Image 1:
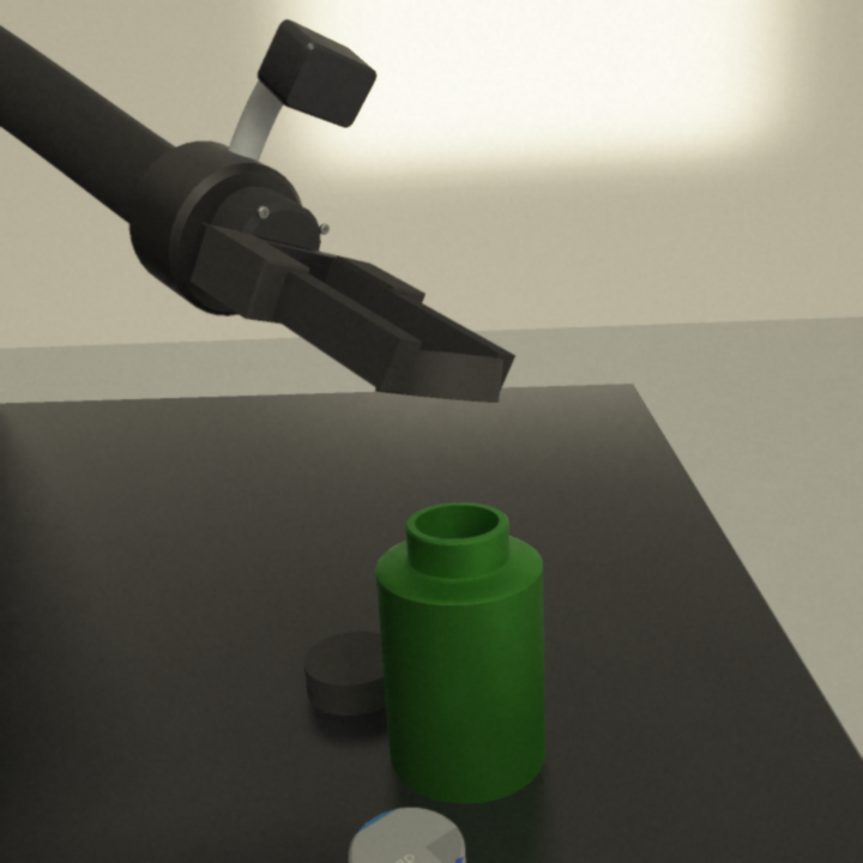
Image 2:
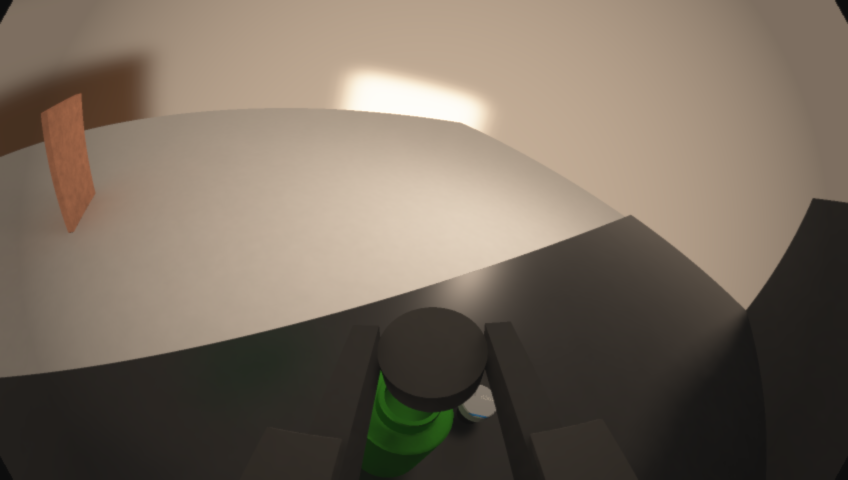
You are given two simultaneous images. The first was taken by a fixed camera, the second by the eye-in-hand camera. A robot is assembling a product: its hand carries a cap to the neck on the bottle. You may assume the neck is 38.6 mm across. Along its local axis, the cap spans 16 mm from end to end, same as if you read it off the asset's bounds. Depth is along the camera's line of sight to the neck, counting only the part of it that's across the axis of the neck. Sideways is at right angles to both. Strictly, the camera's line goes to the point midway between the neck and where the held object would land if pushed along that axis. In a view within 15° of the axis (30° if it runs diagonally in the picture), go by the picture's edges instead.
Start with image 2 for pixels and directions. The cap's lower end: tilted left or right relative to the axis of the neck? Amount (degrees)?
right, 13°
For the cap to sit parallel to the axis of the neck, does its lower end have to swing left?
yes
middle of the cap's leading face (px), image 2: (432, 366)
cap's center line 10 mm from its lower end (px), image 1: (439, 369)
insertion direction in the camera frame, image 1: [0.05, 0.95, 0.30]
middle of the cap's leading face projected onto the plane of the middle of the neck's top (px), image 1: (442, 516)
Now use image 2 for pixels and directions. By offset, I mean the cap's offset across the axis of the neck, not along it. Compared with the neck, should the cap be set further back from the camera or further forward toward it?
Further back
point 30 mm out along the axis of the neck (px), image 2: (424, 371)
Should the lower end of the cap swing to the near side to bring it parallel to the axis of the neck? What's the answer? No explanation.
yes
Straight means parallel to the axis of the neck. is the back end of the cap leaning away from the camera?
no
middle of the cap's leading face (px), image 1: (436, 396)
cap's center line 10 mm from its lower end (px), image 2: (432, 355)
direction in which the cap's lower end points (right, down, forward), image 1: [-0.09, 0.99, 0.06]
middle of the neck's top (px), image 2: (411, 396)
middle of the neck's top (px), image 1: (456, 521)
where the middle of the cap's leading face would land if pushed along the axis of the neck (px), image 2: (410, 407)
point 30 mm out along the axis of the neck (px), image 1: (453, 444)
